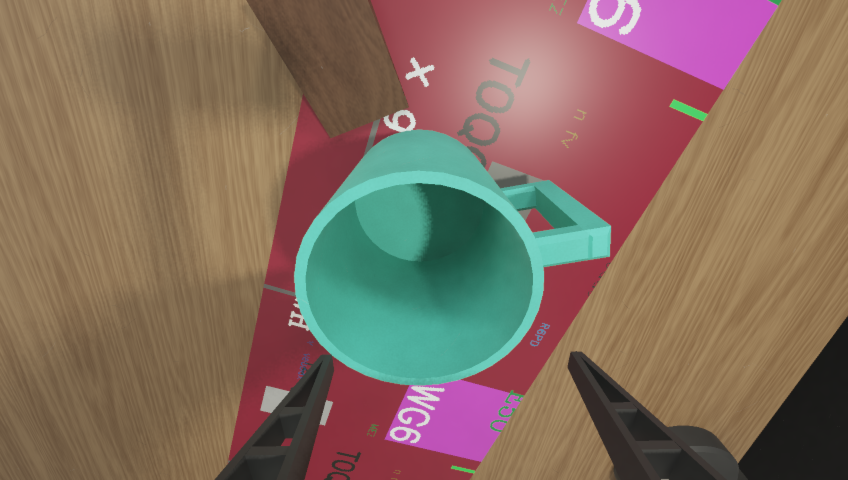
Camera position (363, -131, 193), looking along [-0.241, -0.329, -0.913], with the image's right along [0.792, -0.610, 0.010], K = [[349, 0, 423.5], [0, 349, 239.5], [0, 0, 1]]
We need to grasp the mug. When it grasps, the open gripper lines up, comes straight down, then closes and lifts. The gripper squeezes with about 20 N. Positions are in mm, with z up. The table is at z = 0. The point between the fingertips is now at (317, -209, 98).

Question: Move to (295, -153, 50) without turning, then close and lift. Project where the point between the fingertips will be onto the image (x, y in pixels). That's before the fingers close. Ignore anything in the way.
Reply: (327, 229)

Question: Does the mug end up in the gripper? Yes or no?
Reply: Yes

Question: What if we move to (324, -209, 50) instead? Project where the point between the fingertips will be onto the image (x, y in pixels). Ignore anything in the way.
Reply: (455, 281)

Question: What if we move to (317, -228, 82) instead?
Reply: (474, 361)
